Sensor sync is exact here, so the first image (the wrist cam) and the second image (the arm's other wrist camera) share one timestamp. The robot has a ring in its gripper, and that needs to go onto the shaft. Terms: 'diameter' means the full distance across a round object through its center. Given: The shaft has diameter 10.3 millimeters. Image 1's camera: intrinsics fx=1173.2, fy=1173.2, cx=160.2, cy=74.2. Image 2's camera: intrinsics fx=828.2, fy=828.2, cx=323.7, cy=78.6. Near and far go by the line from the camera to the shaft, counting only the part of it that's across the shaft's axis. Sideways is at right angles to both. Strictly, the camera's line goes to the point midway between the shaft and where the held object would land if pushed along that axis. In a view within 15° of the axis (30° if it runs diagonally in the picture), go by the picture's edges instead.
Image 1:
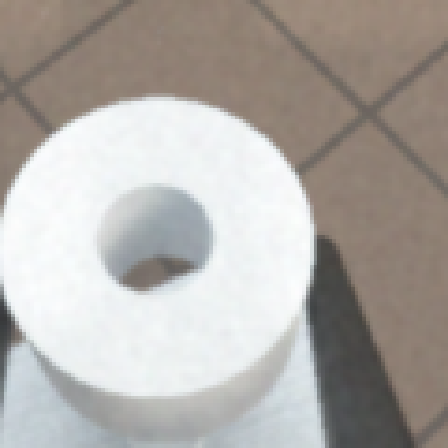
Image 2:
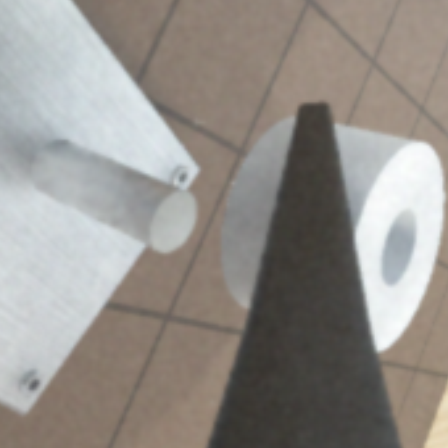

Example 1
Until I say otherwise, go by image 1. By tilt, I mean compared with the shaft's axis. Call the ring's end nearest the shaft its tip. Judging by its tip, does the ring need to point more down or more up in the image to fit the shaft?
up

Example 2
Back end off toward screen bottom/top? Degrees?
Toward screen top, 4.5°

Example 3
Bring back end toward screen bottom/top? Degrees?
Toward screen bottom, 4.5°

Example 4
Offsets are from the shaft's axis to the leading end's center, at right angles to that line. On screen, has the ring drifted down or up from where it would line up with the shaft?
Up

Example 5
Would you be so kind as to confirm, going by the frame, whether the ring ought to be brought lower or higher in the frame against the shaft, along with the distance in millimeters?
Lower, 10 mm

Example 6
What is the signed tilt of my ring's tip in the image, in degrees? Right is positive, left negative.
2.6°
